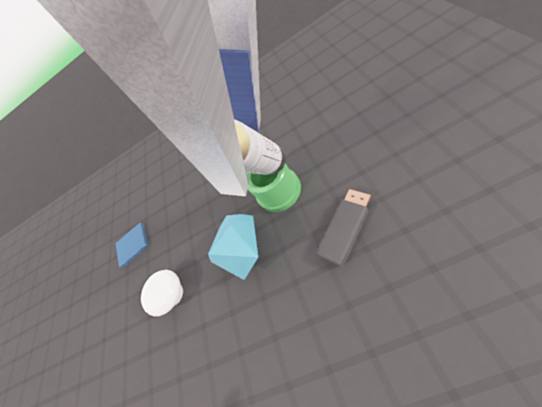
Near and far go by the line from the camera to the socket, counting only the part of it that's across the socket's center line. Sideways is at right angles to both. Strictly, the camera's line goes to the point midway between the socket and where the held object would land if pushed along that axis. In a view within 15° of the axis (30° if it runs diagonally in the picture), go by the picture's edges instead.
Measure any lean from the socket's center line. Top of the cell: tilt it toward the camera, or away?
Away
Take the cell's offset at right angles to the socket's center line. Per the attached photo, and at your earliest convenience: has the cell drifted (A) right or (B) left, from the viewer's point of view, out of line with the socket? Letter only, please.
A
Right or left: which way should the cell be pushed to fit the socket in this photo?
It should be pushed to the left.
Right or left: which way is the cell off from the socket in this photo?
It's off to the right.
